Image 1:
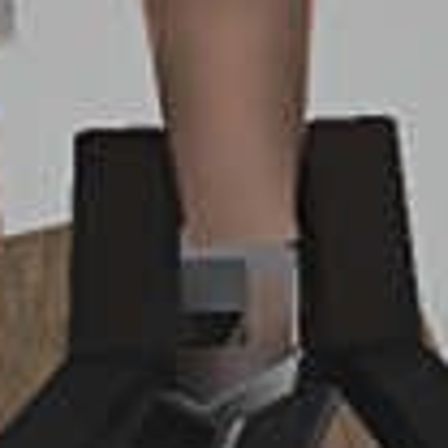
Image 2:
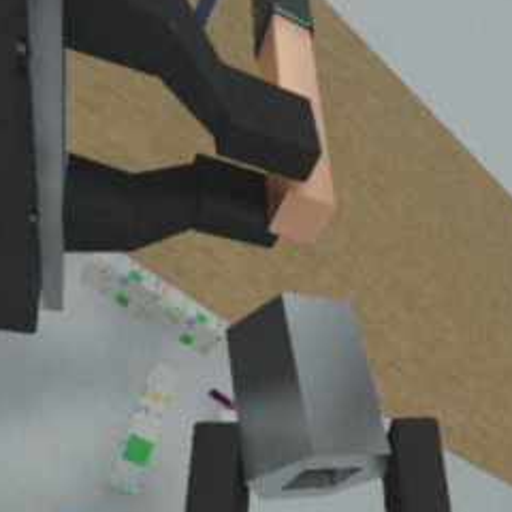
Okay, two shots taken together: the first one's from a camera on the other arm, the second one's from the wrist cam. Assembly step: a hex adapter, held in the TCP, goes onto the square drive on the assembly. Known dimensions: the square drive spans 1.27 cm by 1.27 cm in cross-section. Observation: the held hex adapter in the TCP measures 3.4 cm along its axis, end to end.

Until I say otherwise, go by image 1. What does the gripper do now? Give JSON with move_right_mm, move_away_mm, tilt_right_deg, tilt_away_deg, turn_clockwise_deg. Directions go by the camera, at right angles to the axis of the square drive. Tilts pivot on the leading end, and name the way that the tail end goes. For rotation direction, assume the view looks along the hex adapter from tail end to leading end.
{"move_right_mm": 5.8, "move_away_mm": 1.8, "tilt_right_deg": -1, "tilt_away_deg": -6, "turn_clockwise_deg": 2}

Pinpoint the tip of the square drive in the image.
[237, 195]

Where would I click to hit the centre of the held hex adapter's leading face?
[203, 302]

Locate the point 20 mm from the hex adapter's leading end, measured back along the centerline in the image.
[210, 330]

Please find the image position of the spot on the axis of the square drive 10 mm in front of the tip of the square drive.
[239, 229]

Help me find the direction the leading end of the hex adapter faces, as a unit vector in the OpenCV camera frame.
[-0.05, -0.37, -0.93]

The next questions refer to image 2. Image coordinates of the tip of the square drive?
[301, 219]

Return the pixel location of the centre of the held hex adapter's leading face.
[292, 334]

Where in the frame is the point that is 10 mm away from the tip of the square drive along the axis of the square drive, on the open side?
[304, 249]

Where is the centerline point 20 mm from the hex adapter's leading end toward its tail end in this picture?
[308, 414]

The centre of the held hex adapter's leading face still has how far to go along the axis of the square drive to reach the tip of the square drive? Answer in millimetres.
30.8 mm

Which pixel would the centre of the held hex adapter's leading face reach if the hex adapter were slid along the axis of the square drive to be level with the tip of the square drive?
[284, 234]

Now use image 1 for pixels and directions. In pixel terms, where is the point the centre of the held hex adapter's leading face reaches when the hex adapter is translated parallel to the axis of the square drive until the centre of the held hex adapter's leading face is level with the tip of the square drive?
[189, 213]
